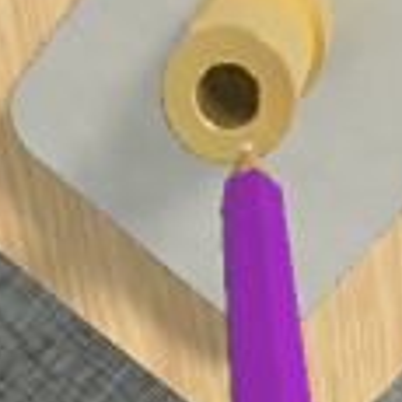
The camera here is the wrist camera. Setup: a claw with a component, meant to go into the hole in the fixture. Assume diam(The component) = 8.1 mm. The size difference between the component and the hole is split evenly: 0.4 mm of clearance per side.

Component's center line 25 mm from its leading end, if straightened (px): (226, 193)
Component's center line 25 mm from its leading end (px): (253, 220)
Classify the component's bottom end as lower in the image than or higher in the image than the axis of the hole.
Lower
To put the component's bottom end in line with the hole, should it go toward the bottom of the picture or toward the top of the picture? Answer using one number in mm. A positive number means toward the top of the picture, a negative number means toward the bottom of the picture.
5.3
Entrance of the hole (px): (228, 96)
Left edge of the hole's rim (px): (195, 96)
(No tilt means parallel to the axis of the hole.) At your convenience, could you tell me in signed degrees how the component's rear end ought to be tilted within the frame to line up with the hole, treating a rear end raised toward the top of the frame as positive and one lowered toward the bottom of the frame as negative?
+7.8°
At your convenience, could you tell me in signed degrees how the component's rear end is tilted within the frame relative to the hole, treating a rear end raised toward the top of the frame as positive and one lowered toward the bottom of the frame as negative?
-7.8°
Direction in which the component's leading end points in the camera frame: [-0.08, -0.59, 0.80]
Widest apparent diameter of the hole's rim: 68 px
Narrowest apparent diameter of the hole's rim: 64 px
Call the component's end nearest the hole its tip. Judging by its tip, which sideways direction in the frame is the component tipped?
Left
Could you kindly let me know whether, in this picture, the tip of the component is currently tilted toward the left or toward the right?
The tip is tilted toward the left.
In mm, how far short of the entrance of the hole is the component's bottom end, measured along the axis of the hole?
Unclear from nearly end-on: about 0 to 16 mm. A side view would settle it.
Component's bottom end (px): (246, 145)
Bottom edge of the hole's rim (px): (229, 130)
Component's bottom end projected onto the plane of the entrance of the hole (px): (249, 136)
